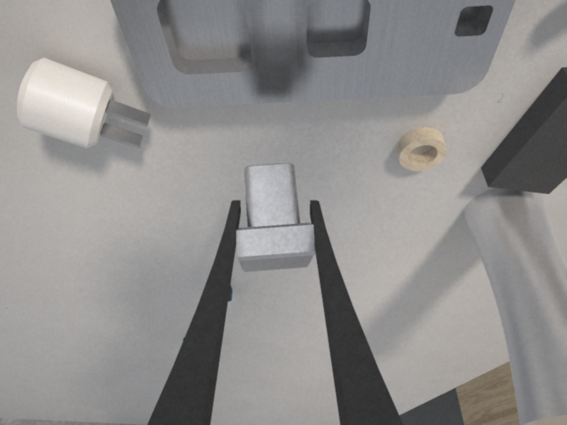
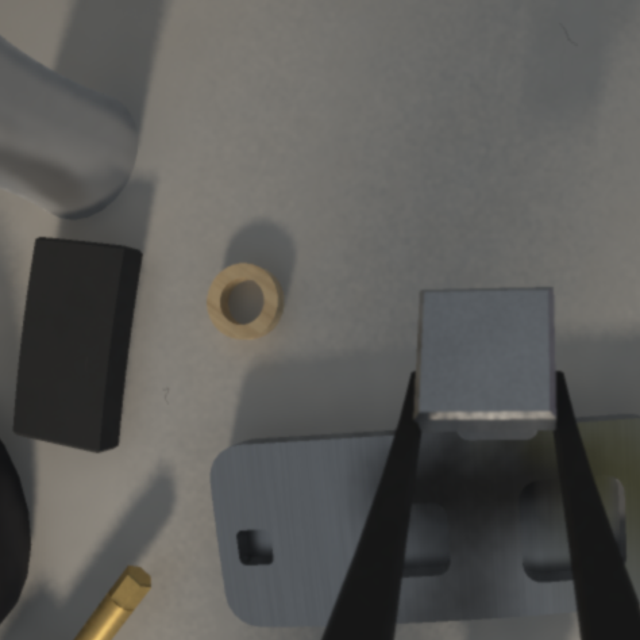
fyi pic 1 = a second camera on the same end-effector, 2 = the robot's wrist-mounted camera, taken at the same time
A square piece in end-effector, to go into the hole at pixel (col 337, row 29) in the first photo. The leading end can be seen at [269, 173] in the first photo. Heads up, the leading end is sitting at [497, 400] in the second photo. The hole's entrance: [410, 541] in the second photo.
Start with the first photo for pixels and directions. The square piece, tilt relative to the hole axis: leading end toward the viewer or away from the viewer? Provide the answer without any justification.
toward
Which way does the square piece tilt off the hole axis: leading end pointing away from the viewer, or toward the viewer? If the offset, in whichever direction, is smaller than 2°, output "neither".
toward
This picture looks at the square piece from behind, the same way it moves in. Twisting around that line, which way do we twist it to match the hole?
Counterclockwise.
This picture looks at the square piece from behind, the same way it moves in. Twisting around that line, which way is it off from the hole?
Clockwise.
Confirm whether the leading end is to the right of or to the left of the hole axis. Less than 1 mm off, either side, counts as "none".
left
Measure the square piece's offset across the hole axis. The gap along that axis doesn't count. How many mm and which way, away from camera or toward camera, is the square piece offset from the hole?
35.2 mm away from the camera.
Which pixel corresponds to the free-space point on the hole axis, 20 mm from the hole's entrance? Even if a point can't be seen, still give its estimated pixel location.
[342, 67]
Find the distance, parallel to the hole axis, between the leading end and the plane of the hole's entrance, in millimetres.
26.6 mm
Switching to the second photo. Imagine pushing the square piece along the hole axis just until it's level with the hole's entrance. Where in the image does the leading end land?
[494, 393]
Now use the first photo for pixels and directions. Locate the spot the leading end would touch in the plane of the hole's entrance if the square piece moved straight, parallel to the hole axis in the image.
[270, 121]
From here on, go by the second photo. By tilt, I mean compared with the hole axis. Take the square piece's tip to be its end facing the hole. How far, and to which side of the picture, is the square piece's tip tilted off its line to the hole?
5° to the right
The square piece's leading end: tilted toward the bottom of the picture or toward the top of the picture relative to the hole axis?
down
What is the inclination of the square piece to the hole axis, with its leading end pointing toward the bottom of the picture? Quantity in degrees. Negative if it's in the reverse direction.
20
